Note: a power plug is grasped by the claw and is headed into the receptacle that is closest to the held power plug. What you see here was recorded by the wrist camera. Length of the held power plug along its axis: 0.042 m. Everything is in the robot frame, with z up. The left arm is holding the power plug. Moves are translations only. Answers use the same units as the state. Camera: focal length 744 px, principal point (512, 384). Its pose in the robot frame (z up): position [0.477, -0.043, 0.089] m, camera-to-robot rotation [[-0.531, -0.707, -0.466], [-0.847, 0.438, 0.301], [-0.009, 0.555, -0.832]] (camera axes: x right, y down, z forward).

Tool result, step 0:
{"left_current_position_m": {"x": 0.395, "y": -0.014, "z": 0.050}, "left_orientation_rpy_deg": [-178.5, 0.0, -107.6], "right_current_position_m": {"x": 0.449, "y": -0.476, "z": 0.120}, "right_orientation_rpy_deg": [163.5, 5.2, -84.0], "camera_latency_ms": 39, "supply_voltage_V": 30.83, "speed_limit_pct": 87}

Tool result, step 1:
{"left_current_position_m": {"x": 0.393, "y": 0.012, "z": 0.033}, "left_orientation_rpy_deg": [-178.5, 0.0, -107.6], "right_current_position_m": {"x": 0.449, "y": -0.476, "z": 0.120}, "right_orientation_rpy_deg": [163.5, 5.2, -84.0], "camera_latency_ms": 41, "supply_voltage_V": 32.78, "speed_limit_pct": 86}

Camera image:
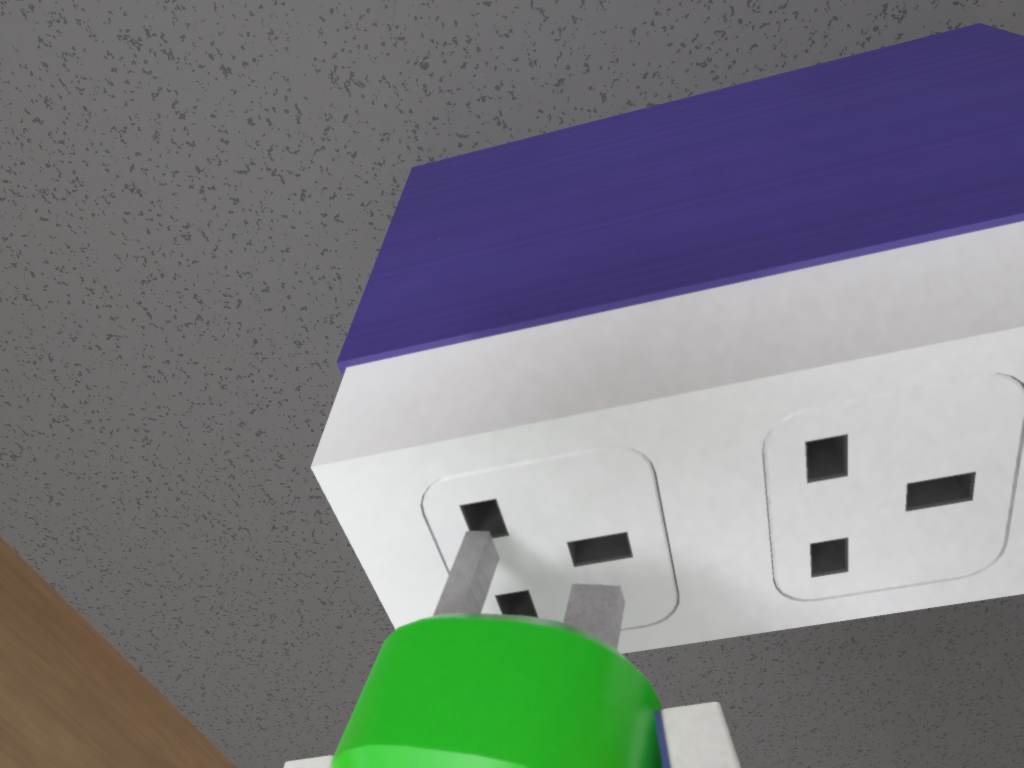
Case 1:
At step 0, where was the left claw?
{"x": 0.395, "y": -0.014, "z": 0.050}

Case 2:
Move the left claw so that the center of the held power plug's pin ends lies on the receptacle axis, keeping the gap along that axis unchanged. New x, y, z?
{"x": 0.395, "y": 0.010, "z": 0.033}
